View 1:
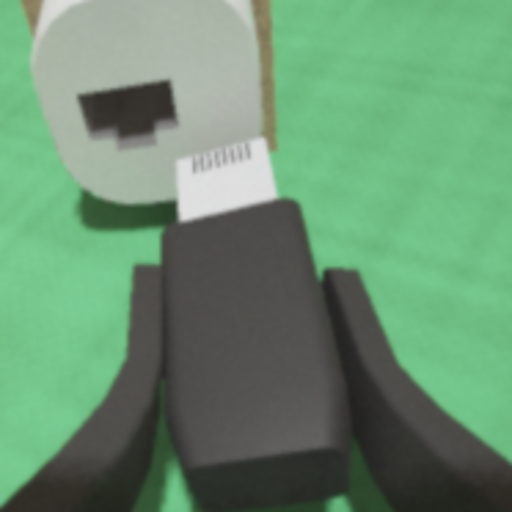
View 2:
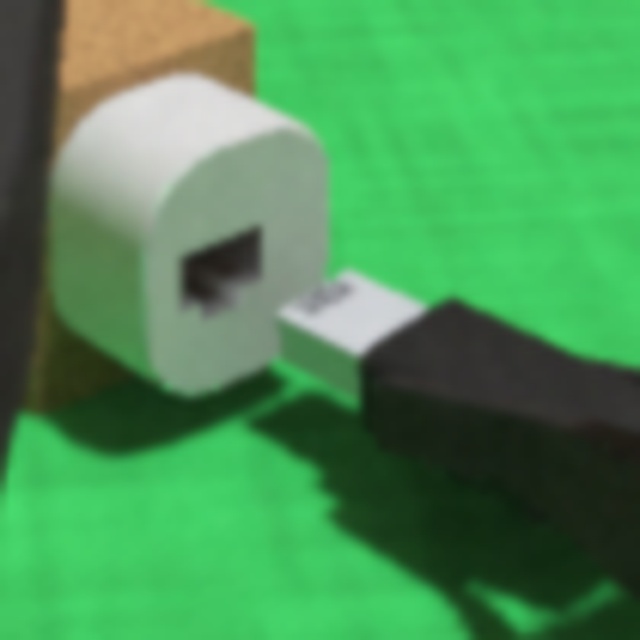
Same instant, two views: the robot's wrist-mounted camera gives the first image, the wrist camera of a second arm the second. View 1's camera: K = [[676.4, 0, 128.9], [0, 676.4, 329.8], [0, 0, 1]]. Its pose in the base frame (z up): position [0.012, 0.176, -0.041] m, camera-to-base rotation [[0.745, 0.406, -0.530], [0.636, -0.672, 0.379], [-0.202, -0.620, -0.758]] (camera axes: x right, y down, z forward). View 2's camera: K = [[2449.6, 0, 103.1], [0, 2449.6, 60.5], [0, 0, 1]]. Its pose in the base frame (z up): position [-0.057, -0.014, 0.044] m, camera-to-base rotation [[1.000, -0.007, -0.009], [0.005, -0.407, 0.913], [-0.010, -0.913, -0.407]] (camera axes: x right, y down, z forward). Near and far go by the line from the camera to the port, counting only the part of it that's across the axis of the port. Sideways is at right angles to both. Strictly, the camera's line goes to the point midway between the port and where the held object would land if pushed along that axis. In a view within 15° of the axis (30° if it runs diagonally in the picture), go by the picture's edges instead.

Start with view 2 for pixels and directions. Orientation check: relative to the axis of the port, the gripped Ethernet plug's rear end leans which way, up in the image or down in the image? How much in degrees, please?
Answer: Up, 2°
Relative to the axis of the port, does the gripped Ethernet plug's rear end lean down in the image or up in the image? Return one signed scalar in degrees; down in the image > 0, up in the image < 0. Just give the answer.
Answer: -2
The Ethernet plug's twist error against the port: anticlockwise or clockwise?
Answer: The twist error is anticlockwise.
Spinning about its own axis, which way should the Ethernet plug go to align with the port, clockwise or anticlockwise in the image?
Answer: It should go clockwise.
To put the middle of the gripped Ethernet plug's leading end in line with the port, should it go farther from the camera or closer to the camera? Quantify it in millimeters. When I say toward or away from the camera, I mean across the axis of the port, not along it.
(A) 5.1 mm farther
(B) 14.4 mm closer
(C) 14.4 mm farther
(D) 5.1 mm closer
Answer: B
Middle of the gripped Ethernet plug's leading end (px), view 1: (225,168)
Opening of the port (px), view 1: (128,111)
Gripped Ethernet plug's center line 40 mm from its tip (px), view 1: (258,420)
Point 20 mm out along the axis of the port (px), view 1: (122,214)
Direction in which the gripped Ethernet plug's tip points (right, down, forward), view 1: [0.01, -0.76, 0.65]
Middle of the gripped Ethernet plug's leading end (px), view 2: (313,314)
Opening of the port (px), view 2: (221,268)
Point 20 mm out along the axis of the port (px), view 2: (343,338)
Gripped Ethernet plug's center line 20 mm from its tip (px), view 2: (441,379)
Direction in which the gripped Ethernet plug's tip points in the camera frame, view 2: [-0.64, -0.28, 0.72]
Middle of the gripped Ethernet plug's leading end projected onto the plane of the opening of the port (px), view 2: (295,304)
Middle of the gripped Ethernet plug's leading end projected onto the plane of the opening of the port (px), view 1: (223,153)
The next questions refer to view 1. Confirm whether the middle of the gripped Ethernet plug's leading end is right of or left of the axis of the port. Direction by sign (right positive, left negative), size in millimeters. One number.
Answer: 12.5
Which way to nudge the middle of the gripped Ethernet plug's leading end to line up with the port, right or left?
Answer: Left
